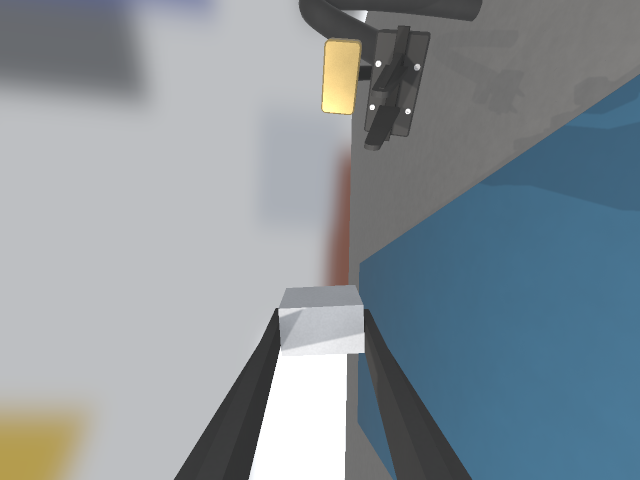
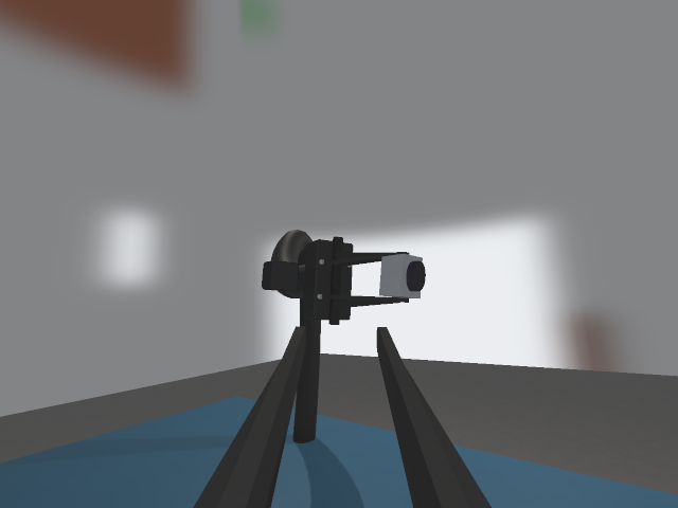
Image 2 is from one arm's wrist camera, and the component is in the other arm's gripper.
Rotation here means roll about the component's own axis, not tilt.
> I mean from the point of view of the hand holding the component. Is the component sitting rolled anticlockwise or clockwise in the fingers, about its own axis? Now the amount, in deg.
3 degrees anticlockwise
